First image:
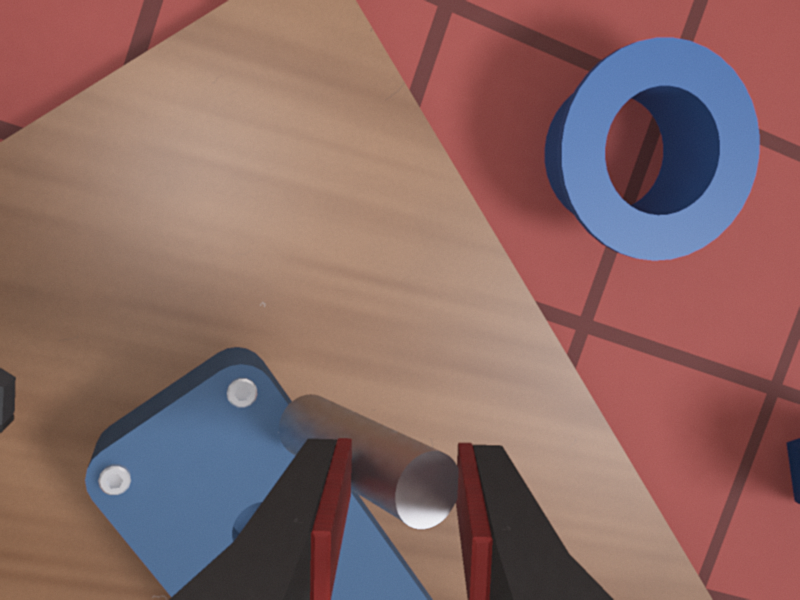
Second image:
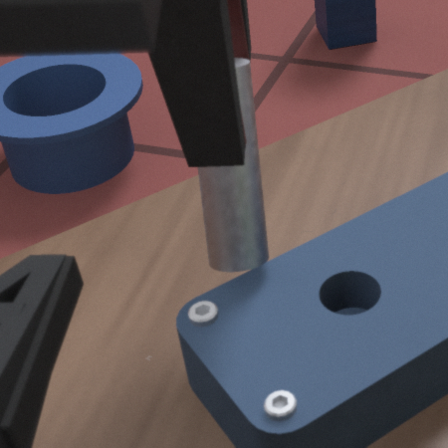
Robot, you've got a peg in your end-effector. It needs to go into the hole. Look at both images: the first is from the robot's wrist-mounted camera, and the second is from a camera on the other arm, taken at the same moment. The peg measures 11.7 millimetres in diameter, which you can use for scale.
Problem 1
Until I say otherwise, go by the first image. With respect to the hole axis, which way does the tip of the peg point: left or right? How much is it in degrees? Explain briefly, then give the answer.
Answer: Tip at [307, 425]
30 mm back along its center line: [395, 471]
If it were straight, that would be at [333, 482]
The difference has a component of 63.4 px right
At about 6.53 px/mm, that's 63.4 / 6.53 = 9.7 mm
Its back end leans asin(9.7 / 30) = 19° that way, so its tip points left
Final answer: left, 19°
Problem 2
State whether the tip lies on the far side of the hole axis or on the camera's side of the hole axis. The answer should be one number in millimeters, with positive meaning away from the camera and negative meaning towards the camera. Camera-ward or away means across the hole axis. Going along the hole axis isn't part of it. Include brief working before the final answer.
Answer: The first image: tip at [307, 425], hole at [264, 531]
The second image: tip at [239, 259], hole at [350, 292]
Let g be the gap along the axis, d the offset away from the first image's camera, and s the offset to the right in the first image
s ≈ 13.3 mm
In the first image it looks -16.8 mm out along the axis: 0.41 g + 0.91 d - 0.09 s = -16.8
In the second image it looks 7.9 mm out along the axis: 0.71 g + 0.18 d + 0.68 s = 7.9
Solving: g = 3.1 mm, d = -18.5 mm
Final answer: -18.5
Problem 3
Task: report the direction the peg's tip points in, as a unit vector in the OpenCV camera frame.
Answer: [-0.55, -0.12, 0.83]
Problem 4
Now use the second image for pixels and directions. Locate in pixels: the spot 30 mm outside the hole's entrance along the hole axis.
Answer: [342, 168]
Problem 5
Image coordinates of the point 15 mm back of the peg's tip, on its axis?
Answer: [231, 187]
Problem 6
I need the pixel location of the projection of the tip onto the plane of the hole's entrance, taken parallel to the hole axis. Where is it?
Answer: [240, 271]
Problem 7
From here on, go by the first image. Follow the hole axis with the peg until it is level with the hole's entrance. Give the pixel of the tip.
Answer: [305, 420]
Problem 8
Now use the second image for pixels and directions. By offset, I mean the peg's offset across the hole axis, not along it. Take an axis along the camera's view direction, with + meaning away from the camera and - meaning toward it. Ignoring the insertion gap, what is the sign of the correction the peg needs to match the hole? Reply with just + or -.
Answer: -
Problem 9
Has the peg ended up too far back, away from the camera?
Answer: Yes
